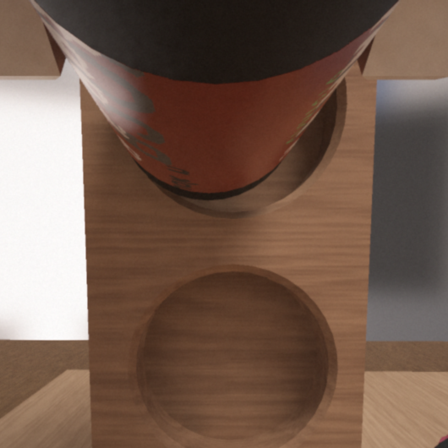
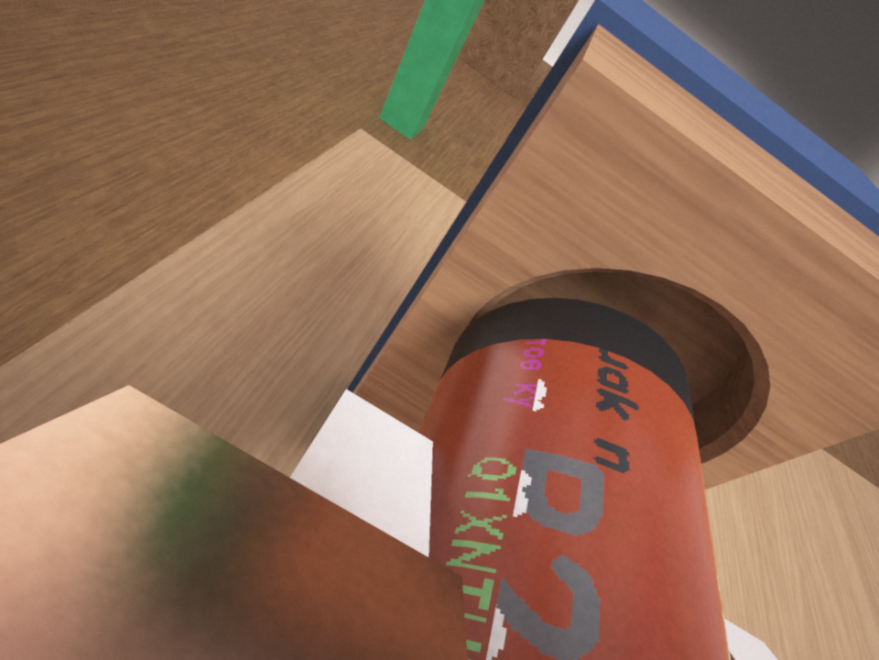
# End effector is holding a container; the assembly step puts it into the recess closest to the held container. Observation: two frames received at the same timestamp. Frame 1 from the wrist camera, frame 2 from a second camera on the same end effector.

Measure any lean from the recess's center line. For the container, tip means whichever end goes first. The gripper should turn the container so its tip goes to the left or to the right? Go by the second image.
So the tip goes to the right.

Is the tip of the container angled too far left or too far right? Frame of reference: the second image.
Too far left

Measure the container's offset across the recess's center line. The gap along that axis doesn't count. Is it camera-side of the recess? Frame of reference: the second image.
Yes.

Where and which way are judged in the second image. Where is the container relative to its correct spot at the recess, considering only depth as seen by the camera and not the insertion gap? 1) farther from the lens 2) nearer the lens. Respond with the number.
2

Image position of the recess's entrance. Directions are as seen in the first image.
(234, 104)

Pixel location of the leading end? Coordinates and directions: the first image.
(208, 110)

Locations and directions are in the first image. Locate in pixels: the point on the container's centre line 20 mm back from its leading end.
(209, 74)

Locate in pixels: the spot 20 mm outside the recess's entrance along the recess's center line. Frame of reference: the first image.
(239, 69)

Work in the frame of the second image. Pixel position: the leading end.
(559, 383)

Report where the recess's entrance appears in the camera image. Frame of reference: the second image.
(594, 390)

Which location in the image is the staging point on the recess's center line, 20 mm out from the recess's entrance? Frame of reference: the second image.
(586, 474)

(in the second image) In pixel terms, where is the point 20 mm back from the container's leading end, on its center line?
(548, 467)

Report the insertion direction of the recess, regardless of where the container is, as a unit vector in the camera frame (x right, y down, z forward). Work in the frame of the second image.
[0.32, -0.64, 0.70]

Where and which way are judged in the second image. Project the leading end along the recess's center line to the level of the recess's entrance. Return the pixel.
(560, 378)

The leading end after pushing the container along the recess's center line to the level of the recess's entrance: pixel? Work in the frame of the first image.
(208, 113)

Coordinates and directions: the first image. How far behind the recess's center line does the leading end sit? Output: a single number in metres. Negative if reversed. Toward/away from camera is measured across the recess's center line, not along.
-0.0026

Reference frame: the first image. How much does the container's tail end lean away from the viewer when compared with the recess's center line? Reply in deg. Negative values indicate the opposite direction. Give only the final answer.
1
